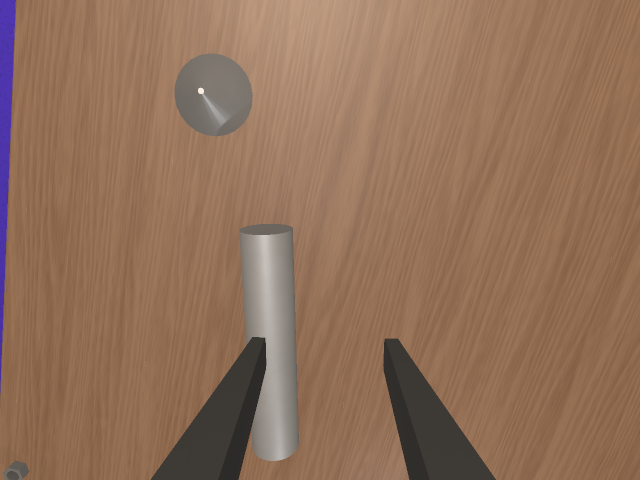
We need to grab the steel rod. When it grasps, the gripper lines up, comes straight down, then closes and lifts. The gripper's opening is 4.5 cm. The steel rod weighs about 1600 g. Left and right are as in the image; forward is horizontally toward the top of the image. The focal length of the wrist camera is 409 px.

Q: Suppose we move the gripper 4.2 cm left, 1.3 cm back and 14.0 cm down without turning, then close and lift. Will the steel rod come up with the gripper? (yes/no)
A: no

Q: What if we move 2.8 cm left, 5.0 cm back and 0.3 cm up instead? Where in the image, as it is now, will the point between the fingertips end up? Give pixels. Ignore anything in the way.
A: (255, 466)

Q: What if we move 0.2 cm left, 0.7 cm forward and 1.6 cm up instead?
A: (320, 358)
